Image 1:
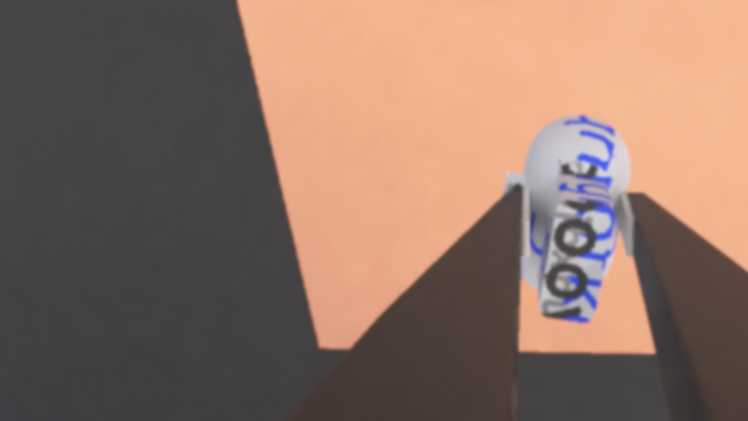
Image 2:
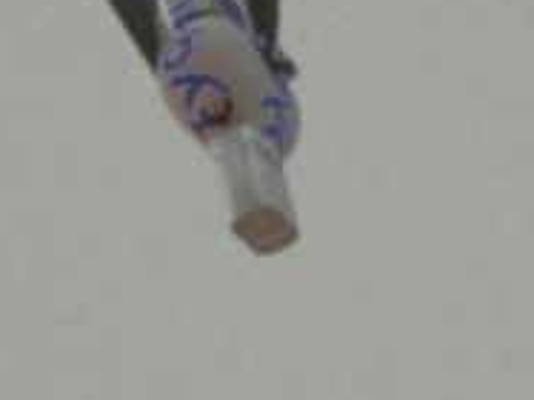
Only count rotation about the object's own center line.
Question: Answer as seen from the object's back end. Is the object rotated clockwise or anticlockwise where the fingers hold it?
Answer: Clockwise

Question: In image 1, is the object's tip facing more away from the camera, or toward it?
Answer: Away
